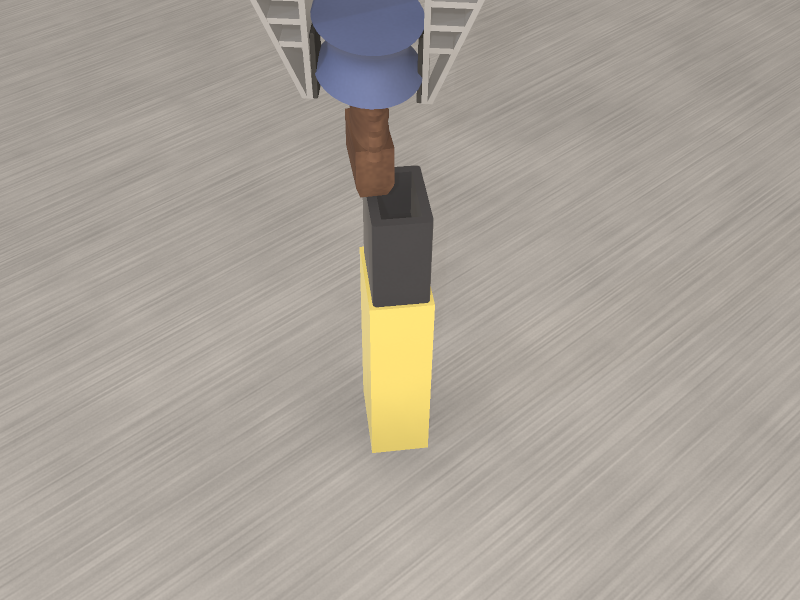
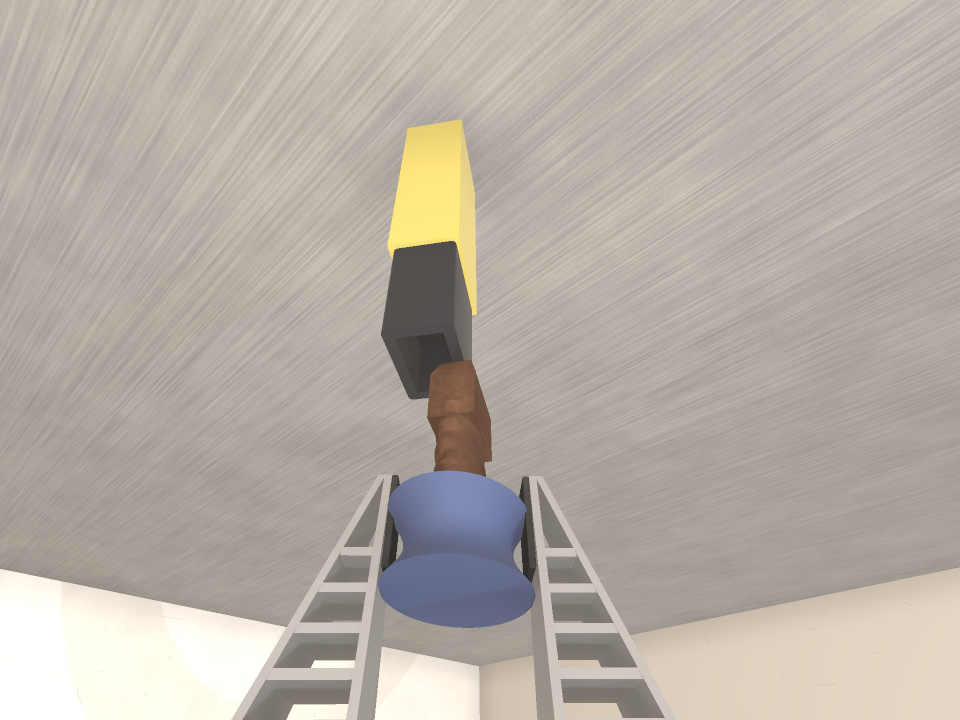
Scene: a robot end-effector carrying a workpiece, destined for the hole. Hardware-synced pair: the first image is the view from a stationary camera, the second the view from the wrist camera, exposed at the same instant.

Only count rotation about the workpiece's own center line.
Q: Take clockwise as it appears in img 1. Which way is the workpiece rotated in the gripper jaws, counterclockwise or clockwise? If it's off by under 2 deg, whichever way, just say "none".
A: counterclockwise
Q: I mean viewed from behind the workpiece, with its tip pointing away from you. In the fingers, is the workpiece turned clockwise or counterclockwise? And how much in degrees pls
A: counterclockwise, 14 deg
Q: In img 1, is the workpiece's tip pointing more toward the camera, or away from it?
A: away
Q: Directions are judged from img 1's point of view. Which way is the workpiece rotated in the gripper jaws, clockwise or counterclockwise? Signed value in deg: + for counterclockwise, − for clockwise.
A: 14
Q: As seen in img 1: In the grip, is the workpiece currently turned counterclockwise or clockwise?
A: counterclockwise
